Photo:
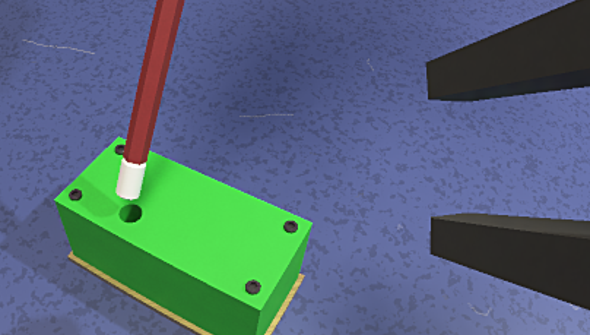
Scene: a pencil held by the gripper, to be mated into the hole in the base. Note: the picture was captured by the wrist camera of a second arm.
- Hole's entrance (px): (130, 213)
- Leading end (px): (127, 195)
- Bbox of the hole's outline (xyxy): [118, 204, 142, 223]
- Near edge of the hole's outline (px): (132, 222)
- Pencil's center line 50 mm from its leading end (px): (160, 43)
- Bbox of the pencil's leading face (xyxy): [118, 191, 135, 200]
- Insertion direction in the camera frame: [0.02, 0.70, 0.71]
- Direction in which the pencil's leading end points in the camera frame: [-0.24, 0.90, 0.38]
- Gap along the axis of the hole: 9.1 mm
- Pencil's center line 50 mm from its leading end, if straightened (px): (105, 67)
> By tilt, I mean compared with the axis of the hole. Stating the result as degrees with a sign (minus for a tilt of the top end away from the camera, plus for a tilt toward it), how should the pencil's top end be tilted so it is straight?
+19°
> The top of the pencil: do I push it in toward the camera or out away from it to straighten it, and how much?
In toward the camera, 19 degrees
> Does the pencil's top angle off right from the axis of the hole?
Yes
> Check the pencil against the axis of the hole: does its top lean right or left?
Right
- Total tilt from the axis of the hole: 27°
